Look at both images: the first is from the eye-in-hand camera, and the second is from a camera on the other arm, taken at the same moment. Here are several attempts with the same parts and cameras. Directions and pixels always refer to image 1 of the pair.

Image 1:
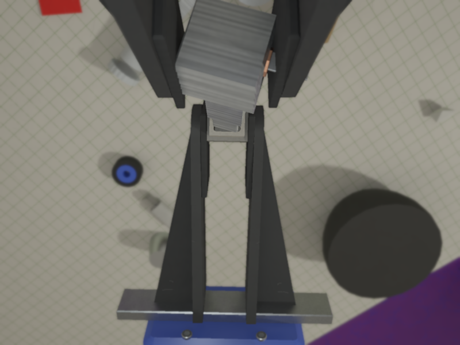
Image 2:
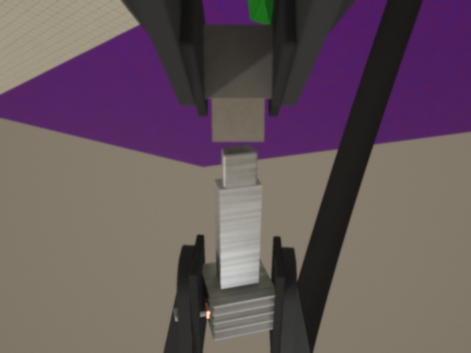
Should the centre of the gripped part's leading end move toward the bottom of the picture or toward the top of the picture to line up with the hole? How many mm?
0.1 mm up
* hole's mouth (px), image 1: (227, 122)
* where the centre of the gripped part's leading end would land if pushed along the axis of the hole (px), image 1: (227, 122)
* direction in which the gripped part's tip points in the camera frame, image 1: [-0.01, 0.20, 0.98]

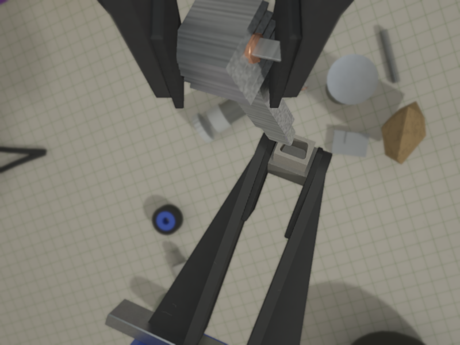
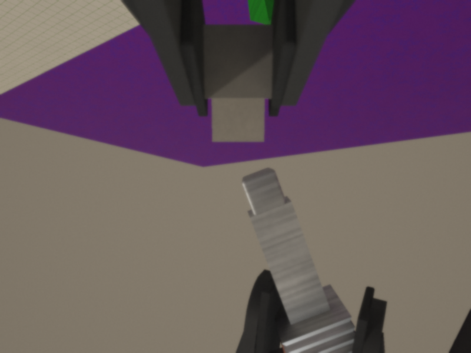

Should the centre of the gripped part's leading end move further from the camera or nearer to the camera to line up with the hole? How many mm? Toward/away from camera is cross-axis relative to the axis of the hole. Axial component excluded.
0.5 mm nearer
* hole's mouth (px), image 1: (294, 147)
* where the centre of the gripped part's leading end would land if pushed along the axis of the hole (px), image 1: (282, 143)
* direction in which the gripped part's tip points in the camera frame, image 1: [0.39, 0.35, 0.85]

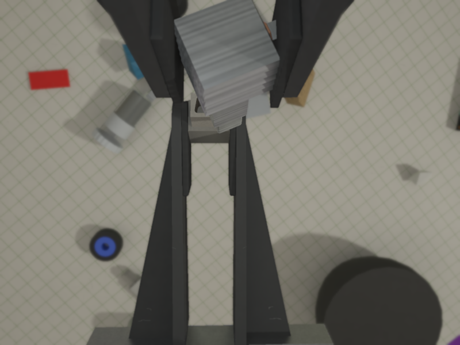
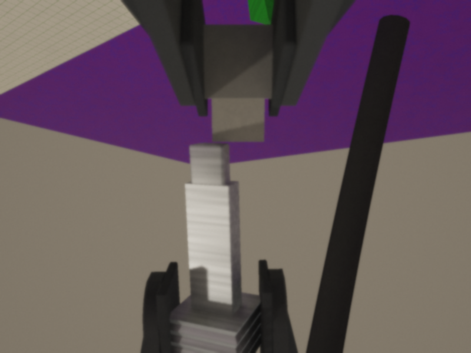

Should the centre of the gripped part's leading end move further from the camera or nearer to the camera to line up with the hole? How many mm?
6.4 mm further
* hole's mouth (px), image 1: (208, 104)
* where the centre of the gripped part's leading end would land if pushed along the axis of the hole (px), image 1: (227, 122)
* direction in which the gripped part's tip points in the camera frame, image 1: [-0.01, 0.20, 0.98]
